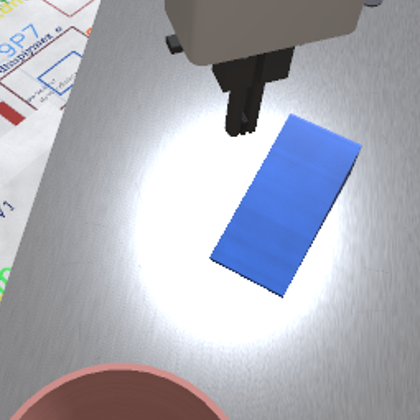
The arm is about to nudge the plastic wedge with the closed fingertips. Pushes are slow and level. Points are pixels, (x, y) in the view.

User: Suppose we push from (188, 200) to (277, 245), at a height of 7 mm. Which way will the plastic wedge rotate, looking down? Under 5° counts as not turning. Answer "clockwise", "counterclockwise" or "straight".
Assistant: counterclockwise
